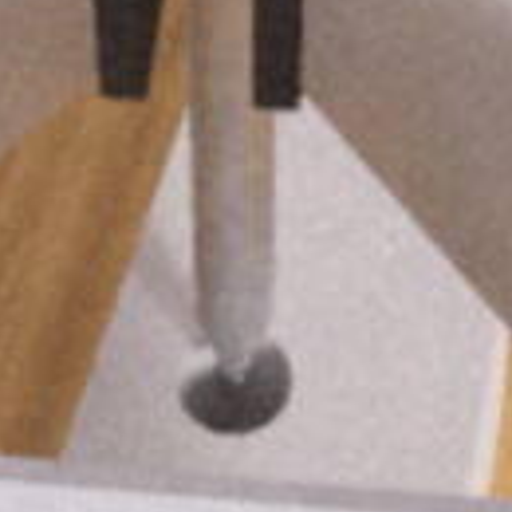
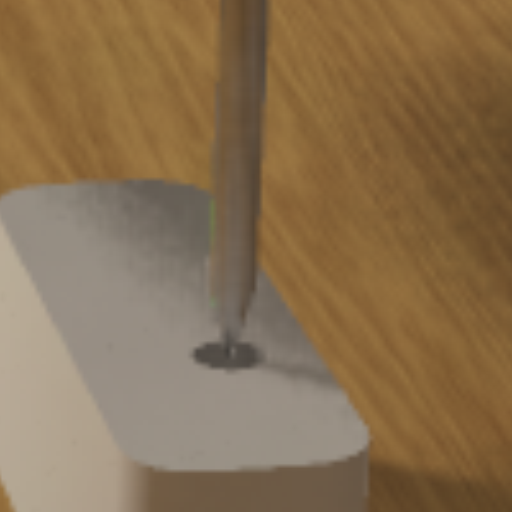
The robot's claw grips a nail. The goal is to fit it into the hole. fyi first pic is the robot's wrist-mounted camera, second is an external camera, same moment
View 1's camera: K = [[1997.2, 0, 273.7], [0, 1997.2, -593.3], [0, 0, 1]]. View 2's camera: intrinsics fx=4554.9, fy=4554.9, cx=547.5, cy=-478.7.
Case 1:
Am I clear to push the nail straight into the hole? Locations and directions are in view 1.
Yes. It's lined up and straight, so slide it straight in.
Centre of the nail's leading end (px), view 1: (235, 378)
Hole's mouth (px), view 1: (234, 379)
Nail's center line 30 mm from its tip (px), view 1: (231, 74)
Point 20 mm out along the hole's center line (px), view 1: (232, 184)
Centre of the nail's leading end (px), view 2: (229, 354)
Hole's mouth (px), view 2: (229, 355)
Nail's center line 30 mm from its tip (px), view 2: (240, 86)
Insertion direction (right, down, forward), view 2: [-0.06, 0.98, 0.20]
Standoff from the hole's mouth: 0 mm
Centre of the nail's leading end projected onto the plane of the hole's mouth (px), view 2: (228, 355)
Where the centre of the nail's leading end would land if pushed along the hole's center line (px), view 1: (235, 379)
